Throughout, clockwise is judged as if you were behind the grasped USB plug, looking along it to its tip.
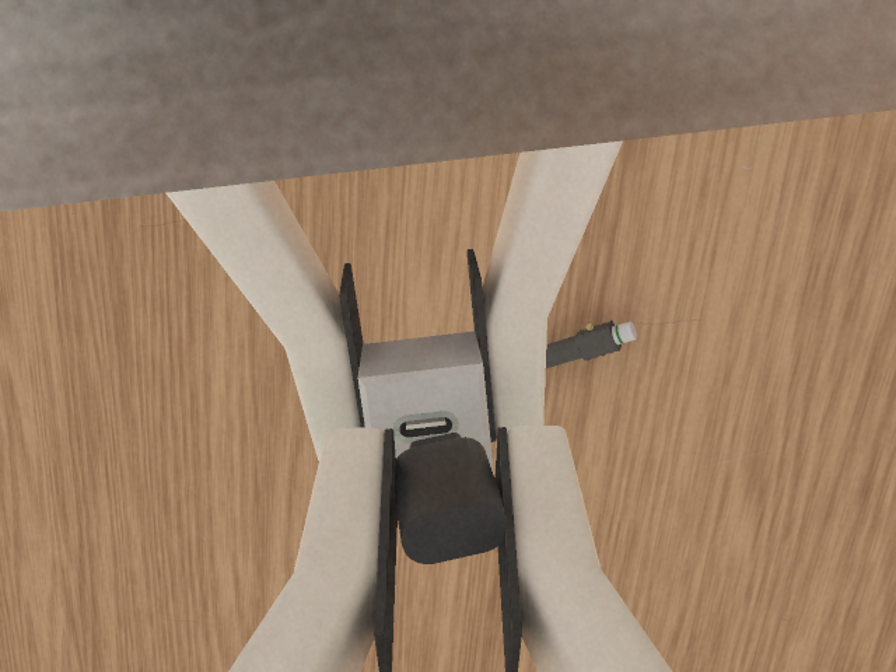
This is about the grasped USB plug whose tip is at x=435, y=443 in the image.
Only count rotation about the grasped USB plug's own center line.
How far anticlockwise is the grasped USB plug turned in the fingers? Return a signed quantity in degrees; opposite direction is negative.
10
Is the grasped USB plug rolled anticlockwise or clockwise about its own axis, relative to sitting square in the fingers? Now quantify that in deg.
anticlockwise, 10°
